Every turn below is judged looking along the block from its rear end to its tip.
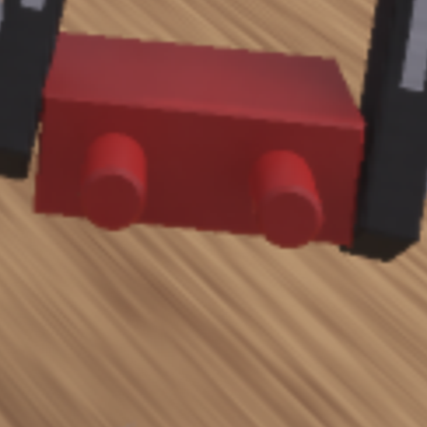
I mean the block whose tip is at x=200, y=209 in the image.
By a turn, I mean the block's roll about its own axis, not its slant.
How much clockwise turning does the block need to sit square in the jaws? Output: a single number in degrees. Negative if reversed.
-7

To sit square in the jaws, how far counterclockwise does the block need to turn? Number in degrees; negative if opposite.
7
